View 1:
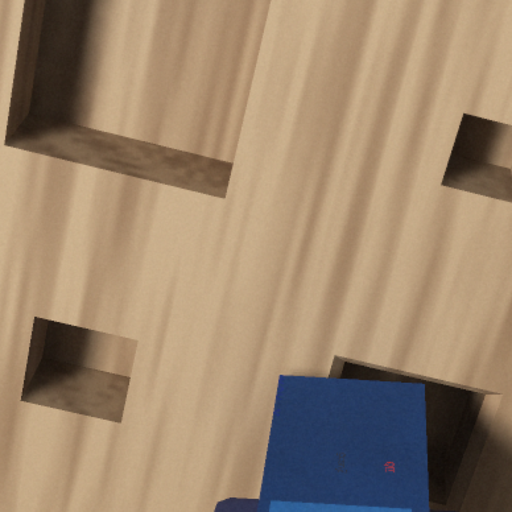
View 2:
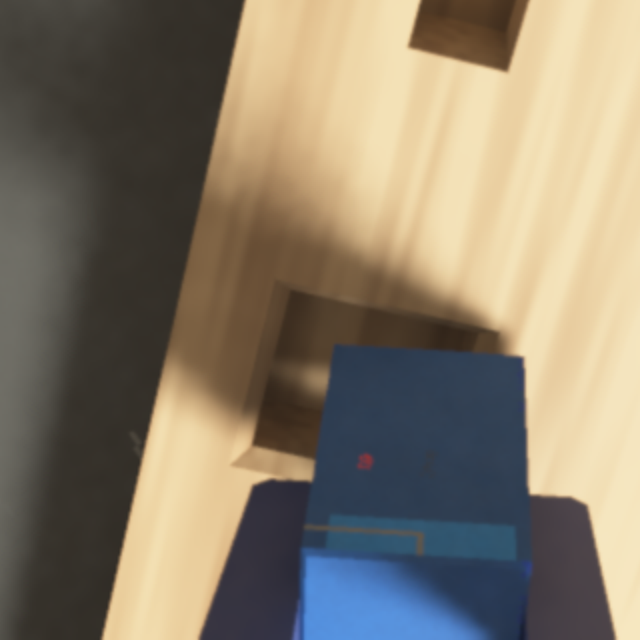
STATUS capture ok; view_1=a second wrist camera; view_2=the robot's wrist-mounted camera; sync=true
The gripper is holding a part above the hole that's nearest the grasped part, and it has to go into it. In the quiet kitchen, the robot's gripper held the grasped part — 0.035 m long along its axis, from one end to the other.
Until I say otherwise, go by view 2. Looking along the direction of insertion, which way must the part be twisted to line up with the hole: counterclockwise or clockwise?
clockwise
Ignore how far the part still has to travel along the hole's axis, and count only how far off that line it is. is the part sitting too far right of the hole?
yes
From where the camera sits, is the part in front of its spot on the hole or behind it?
behind
